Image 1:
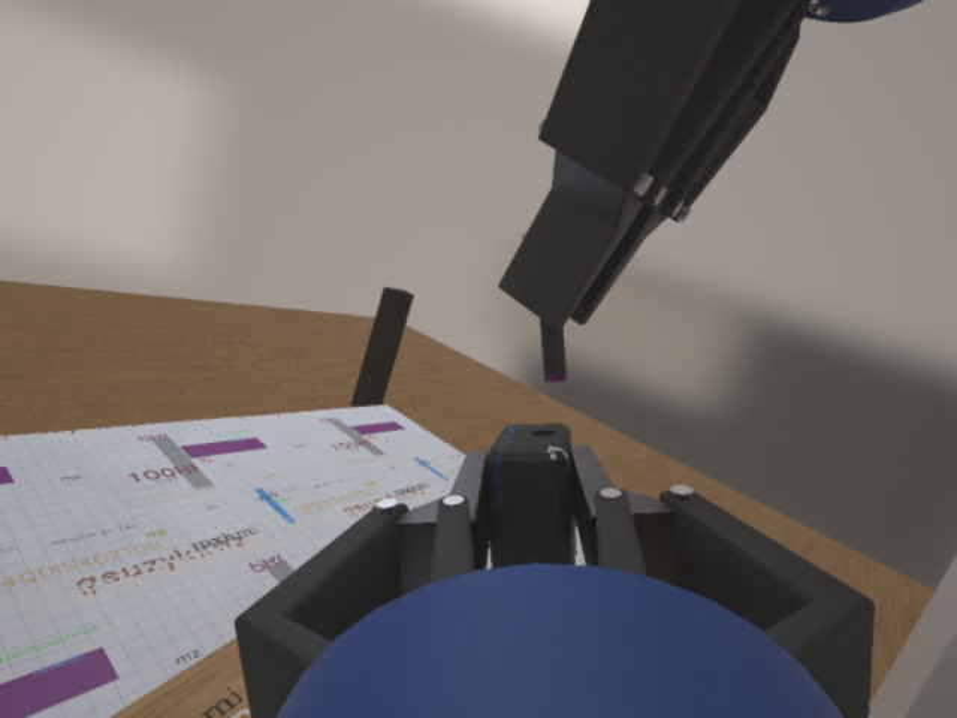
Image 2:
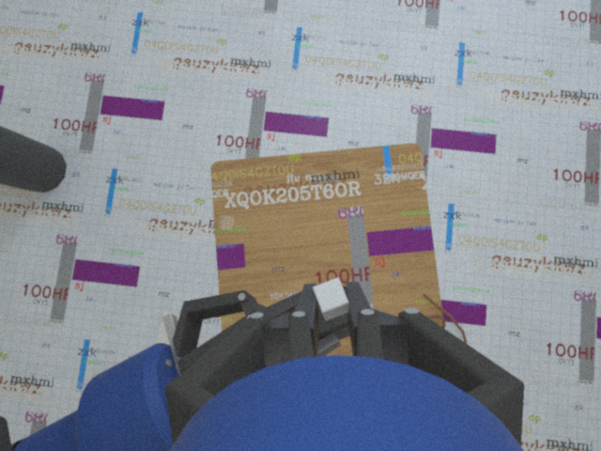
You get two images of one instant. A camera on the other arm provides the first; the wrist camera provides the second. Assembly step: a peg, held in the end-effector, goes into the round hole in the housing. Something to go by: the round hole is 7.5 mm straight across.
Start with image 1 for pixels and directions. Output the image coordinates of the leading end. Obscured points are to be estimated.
[555, 379]

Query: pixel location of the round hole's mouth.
[544, 432]

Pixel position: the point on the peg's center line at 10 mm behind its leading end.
[553, 346]

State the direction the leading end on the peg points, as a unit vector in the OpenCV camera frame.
[0.10, 0.98, 0.16]

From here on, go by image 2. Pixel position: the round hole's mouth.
[337, 315]

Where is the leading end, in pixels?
[337, 316]

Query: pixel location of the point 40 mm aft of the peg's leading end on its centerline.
[330, 296]

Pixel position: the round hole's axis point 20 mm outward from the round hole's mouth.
[337, 306]

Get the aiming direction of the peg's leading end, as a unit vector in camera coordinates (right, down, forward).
[0.17, 0.45, 0.88]

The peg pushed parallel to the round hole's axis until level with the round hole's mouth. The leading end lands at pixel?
[337, 323]

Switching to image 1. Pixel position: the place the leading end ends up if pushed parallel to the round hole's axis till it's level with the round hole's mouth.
[558, 433]

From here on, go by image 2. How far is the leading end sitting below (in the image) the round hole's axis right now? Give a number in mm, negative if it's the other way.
4.6

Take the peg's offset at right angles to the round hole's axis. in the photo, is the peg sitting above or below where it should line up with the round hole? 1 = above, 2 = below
2

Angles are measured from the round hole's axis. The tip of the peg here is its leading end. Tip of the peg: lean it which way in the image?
Left

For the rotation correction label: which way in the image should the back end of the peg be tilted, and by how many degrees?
Right, 4°
